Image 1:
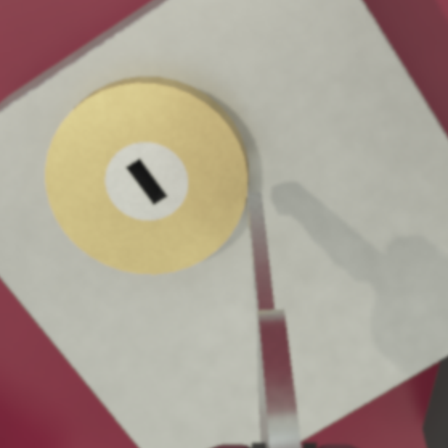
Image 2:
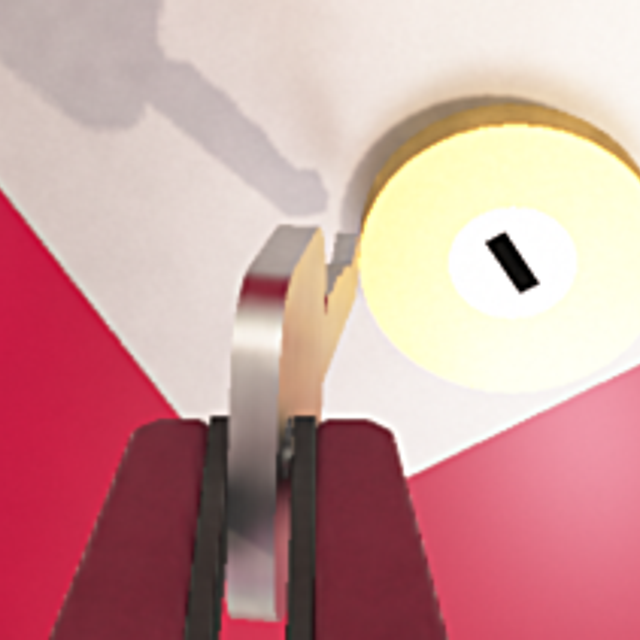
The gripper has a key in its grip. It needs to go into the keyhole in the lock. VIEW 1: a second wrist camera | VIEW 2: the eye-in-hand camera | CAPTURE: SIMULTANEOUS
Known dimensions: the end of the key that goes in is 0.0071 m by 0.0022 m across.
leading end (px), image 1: (253, 198)
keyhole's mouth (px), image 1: (146, 181)
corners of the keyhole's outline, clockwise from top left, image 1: (125, 167), (139, 157), (168, 196), (153, 205)
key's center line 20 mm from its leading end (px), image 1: (262, 287)
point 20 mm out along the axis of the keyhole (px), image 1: (125, 229)
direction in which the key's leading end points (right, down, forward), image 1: [-0.13, -0.55, 0.82]
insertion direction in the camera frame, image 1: [-0.04, -0.27, 0.96]
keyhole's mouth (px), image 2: (512, 262)
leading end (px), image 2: (349, 254)
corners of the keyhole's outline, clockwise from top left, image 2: (482, 241), (505, 229), (542, 284), (519, 295)
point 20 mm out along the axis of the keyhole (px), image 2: (530, 383)
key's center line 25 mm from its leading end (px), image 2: (316, 327)
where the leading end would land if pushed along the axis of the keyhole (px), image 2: (350, 241)
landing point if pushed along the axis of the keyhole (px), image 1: (254, 193)
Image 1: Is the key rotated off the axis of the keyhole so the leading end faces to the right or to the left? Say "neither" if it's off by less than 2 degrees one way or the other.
left
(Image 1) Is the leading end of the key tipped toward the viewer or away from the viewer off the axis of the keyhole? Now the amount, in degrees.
16 degrees toward
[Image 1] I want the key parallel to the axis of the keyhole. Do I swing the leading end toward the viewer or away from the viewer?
away
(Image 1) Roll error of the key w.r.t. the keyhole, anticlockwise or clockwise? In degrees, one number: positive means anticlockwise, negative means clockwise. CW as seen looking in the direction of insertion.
-32
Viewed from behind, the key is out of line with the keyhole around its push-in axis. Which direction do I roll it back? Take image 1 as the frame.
Counterclockwise
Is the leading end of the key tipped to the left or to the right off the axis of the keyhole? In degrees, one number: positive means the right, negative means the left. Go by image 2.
4
